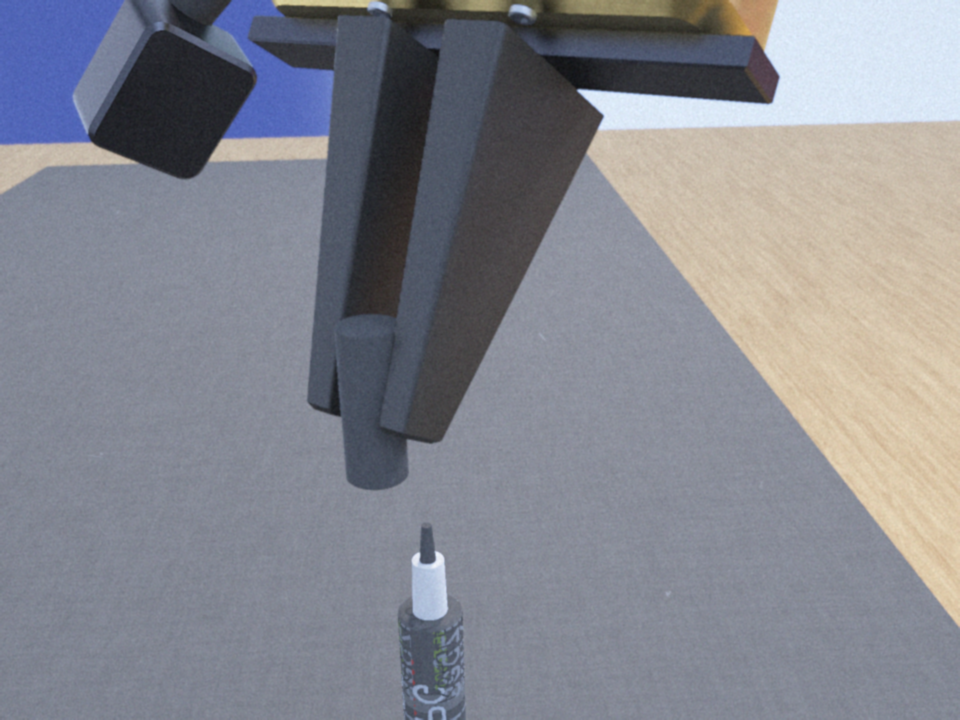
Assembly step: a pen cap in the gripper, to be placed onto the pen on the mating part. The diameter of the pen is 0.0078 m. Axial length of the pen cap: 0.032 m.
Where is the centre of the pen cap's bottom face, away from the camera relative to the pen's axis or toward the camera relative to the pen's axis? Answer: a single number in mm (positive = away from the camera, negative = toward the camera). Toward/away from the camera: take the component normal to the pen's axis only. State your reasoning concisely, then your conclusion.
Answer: Bottom at (377, 475), pen at (426, 525)
Gap along the axis ≈ 18.1 mm
Pushed straight on, it lands at (382, 551)
Its miss has a component of 22.8 px toward the camera
Scale that way ≈ 2.54 px/mm
Offset = 22.8 / 2.54 = 9.0 mm
=> -9.0
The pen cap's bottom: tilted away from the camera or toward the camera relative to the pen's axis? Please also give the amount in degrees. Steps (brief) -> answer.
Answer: Bottom at (377, 475)
30 mm back along its center line: (368, 337)
If it were straight, that would be at (368, 337)
The difference has a component of 0.0 px away from the camera
At about 1.89 px/mm, that's 0.0 / 1.89 = 0.0 mm
Its top leans asin(0.0 / 30) = 0° that way
=> 0°
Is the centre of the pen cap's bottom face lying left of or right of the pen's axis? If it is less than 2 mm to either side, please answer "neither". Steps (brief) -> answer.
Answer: Bottom at (377, 475), pen at (426, 525)
Gap along the axis ≈ 18.1 mm
Pushed straight on, it lands at (382, 551)
Its miss has a component of 45.2 px left
Scale that way ≈ 4.68 px/mm
Offset = 45.2 / 4.68 = 9.7 mm
=> Left
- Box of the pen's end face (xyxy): [421, 522, 431, 528]
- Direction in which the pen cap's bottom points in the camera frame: [0.02, 0.92, 0.39]
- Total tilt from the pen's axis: 0°
